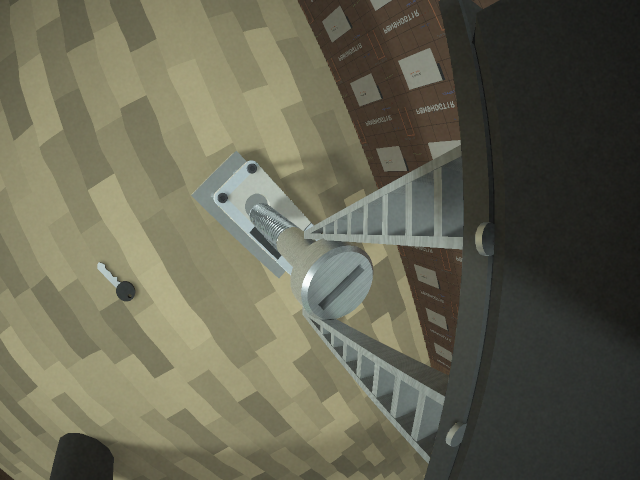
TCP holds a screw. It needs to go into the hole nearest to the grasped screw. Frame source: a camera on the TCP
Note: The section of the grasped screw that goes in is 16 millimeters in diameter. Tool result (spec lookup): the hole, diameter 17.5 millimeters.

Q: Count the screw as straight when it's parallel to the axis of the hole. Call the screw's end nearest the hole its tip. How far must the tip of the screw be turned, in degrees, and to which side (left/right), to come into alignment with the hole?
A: 2 degrees, right

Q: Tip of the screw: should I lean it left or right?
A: Right.

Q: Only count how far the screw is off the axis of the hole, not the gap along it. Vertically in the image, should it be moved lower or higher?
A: Higher

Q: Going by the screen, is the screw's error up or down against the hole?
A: The error is down on the screen.

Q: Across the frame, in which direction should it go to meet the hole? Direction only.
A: right

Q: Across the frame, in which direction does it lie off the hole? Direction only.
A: left

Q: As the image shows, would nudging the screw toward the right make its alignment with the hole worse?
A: No

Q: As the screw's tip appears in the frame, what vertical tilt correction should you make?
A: Tip tilted down

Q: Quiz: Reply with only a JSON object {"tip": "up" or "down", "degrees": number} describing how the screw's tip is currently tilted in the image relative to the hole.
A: {"tip": "up", "degrees": 10}

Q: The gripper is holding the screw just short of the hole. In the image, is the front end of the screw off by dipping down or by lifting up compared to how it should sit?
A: up
